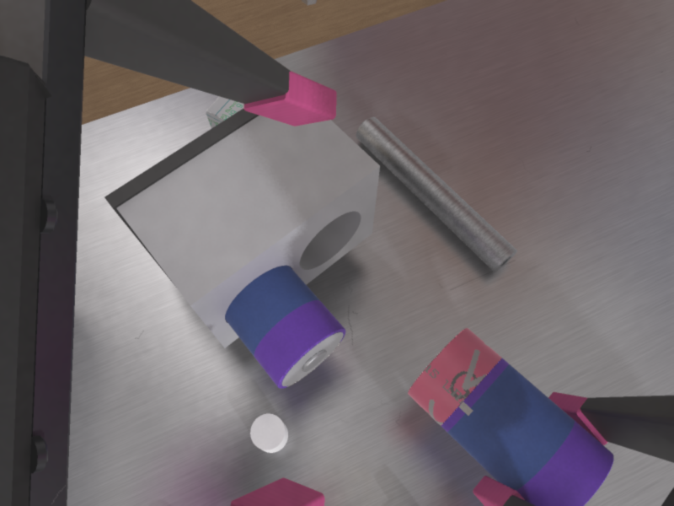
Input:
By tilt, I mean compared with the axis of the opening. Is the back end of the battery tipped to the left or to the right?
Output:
right
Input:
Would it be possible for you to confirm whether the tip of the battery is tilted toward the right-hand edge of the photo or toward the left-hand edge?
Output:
It is tilted toward the left-hand edge.
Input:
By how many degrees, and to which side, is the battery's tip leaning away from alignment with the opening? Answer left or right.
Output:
4.5 degrees, left
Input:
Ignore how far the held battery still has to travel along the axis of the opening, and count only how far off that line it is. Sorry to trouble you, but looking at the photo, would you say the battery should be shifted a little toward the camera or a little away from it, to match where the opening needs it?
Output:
away
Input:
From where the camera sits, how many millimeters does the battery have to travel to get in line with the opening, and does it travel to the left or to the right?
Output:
2 mm, to the right
